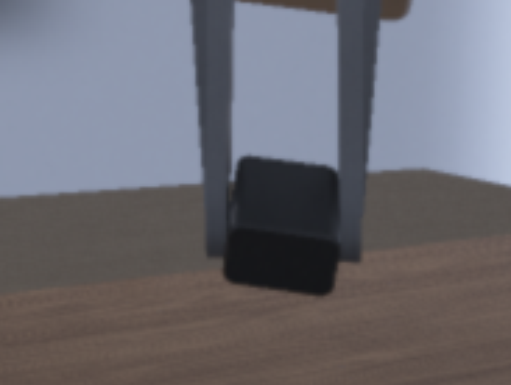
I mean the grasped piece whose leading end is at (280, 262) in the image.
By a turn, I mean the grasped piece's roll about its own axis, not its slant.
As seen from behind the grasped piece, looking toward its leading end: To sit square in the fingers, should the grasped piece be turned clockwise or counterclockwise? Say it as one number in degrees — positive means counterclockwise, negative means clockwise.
-7
